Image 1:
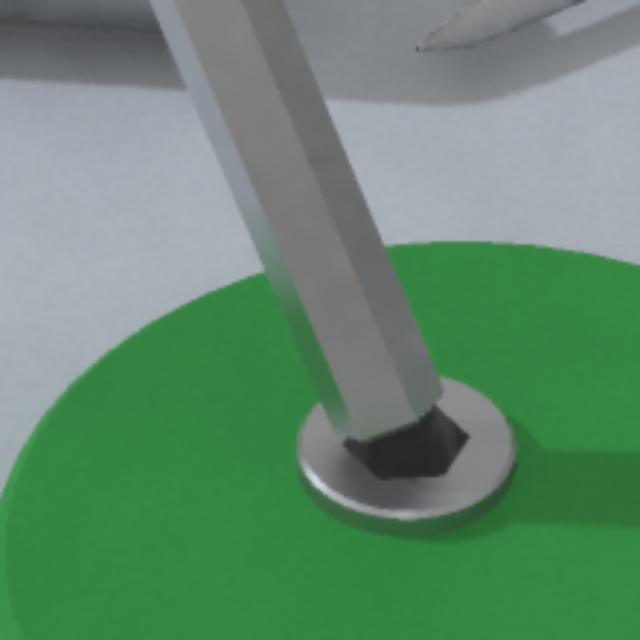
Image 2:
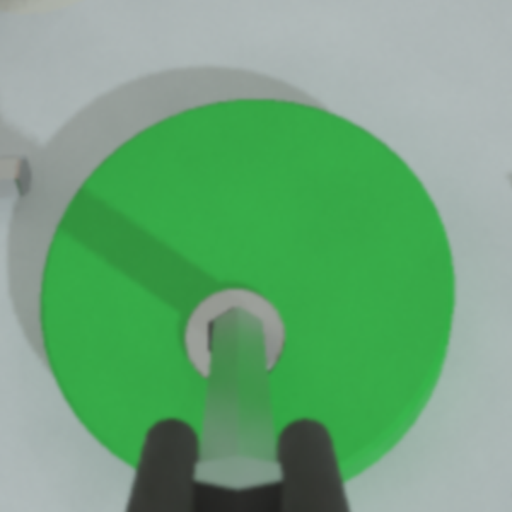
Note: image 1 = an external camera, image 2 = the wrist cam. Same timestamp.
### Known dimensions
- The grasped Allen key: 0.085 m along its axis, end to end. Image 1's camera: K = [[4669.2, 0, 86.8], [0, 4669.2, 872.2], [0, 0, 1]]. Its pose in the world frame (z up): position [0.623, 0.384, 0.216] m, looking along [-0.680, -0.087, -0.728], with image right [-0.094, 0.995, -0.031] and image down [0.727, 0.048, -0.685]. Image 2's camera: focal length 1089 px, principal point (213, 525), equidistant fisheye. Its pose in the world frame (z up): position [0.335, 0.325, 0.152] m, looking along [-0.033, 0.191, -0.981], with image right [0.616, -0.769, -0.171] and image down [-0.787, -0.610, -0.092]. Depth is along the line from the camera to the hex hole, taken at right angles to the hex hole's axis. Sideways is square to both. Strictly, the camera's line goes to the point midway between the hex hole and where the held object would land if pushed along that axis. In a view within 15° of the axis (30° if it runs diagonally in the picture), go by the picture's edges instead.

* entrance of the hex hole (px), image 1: (406, 440)
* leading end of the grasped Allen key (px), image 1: (391, 417)
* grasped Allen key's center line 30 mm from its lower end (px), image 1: (241, 61)
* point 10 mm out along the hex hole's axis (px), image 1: (408, 339)
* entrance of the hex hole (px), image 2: (233, 335)
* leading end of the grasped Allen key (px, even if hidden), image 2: (238, 332)
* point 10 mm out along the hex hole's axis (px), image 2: (223, 318)
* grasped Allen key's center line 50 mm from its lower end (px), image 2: (238, 421)
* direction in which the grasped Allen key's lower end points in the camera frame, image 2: [0.02, -0.38, 0.92]
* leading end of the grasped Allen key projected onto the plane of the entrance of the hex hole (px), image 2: (240, 336)
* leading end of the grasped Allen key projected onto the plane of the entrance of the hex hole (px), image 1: (390, 444)
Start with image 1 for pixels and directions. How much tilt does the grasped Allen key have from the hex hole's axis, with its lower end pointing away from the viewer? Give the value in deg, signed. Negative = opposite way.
-19
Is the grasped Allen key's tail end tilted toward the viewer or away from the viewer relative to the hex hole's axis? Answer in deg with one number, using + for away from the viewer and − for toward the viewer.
19
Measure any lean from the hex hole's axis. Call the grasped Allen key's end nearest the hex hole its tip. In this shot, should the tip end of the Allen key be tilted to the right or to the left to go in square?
It should be tilted to the left.
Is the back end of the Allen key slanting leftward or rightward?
It slants leftward.
